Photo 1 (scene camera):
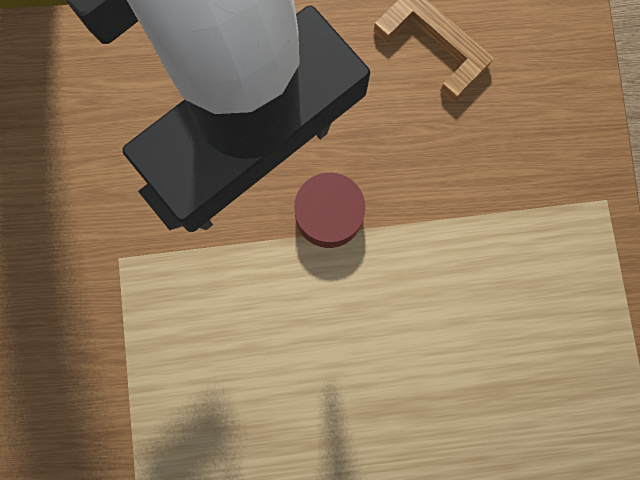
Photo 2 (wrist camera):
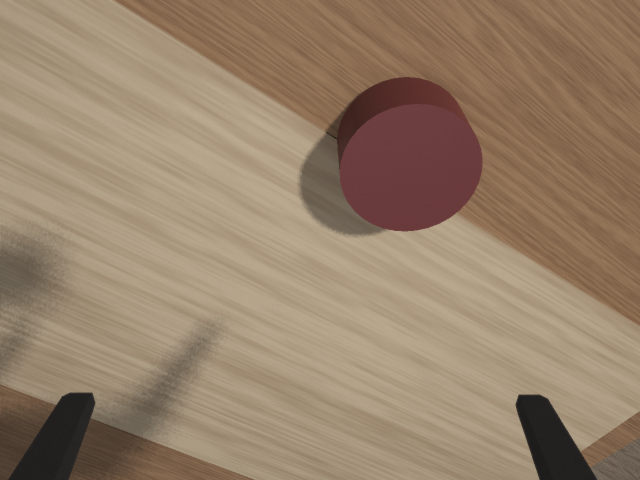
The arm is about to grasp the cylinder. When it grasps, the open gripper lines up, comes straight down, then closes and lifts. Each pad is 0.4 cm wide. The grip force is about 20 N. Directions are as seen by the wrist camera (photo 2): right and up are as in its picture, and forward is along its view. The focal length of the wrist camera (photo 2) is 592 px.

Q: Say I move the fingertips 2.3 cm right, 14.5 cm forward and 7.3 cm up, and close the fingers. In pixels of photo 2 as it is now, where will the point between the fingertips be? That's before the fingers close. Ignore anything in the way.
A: (362, 160)

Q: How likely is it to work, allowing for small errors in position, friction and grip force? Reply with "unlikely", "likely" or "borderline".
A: unlikely

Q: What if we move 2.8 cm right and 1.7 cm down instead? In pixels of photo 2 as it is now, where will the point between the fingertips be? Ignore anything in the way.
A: (433, 474)

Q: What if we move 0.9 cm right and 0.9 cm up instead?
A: (348, 359)

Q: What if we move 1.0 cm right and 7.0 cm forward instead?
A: (340, 344)
